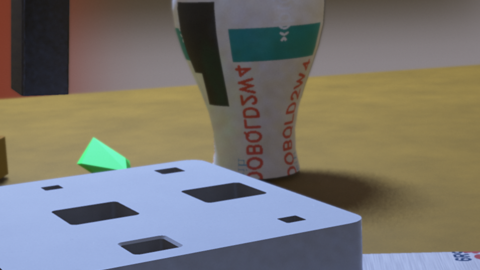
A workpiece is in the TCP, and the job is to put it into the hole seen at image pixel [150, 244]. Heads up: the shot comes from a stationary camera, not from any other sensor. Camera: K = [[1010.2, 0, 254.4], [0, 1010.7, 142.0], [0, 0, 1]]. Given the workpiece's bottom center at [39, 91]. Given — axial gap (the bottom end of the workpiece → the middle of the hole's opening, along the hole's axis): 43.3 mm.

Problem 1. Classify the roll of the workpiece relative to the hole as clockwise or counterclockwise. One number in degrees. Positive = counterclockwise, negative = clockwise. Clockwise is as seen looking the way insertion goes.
-1
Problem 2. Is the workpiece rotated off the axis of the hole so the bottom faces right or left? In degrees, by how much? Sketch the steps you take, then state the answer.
Bottom at [39, 91]
20 mm back along its center line: [39, 15]
If it were straight, that would be at [33, 15]
The difference has a component of 6.6 px right
At about 3.91 px/mm, that's 6.6 / 3.91 = 1.7 mm
Its top leans asin(1.7 / 20) = 5° that way, so its bottom points left
So: Left, 5°
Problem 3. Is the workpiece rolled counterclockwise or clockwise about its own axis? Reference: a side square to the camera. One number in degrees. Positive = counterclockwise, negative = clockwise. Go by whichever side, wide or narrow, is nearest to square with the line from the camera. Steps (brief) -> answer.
Across its bottom, its midline runs from [16, 92] to [62, 90]
Square to the camera, that would run from [15, 90] to [63, 91]
So it's rolled about 15° counterclockwise
So: 15
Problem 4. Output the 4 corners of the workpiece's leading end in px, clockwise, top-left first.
[10, 87], [56, 86], [69, 94], [22, 96]
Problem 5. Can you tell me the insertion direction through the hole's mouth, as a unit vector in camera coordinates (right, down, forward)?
[0.04, 0.98, 0.18]
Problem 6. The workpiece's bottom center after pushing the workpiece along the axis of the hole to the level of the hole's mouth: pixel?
[52, 248]
